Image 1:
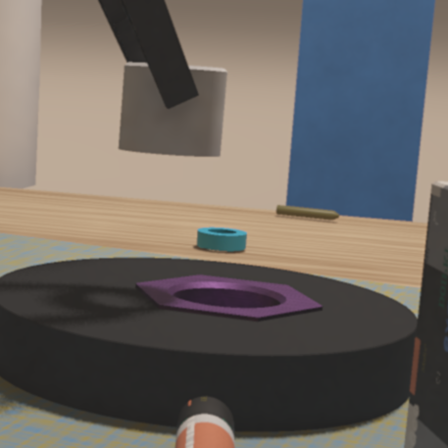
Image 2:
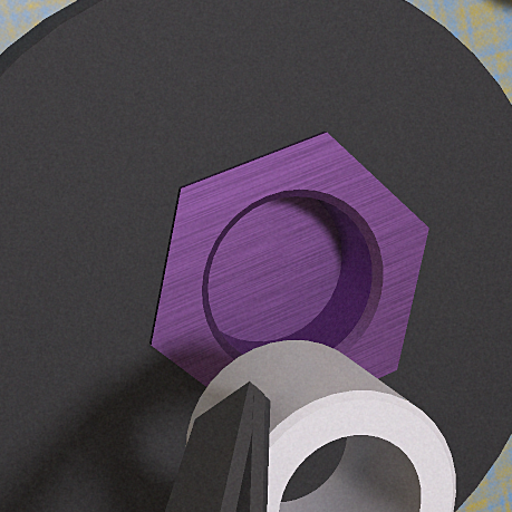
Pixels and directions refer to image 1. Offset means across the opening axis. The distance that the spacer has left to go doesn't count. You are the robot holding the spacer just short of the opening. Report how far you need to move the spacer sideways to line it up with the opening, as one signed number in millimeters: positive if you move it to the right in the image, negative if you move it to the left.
+21.5 mm

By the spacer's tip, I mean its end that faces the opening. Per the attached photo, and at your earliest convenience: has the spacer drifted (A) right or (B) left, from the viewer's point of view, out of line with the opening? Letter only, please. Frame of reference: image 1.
B

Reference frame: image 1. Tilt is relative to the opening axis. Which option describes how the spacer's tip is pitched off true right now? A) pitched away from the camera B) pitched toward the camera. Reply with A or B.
B
